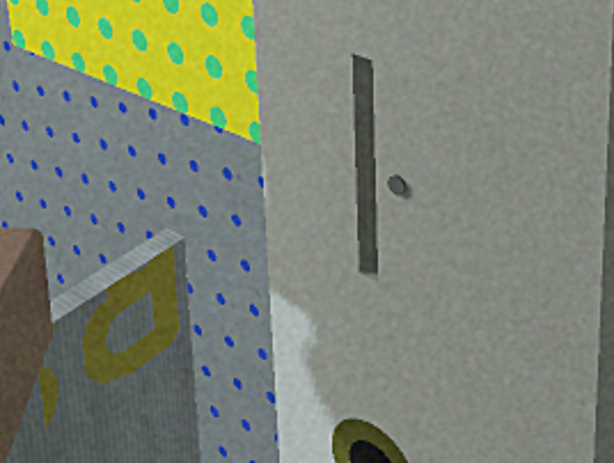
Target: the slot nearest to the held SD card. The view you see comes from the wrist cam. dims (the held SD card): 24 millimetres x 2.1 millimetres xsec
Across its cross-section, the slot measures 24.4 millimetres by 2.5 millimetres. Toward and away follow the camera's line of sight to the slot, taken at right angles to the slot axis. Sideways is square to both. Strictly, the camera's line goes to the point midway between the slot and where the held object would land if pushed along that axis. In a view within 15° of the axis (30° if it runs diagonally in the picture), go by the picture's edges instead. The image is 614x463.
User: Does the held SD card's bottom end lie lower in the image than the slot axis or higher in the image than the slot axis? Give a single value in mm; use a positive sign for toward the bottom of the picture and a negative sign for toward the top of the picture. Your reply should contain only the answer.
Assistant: 4.3
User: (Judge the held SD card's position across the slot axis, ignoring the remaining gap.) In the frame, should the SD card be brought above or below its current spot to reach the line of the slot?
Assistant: Above
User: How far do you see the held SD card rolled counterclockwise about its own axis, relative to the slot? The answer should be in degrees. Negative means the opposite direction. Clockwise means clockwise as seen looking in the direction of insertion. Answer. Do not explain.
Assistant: -1.9
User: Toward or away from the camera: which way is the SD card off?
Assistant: Away from the camera
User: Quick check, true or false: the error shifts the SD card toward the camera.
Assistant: False
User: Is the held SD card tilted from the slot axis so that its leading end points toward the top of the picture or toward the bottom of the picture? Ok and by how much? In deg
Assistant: Up, 1.2 deg
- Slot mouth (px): (365,170)
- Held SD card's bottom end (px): (186,351)
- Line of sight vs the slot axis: 49.0 deg
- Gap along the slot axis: 23.9 mm
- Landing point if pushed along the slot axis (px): (365,224)
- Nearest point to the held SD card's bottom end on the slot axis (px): (182,290)
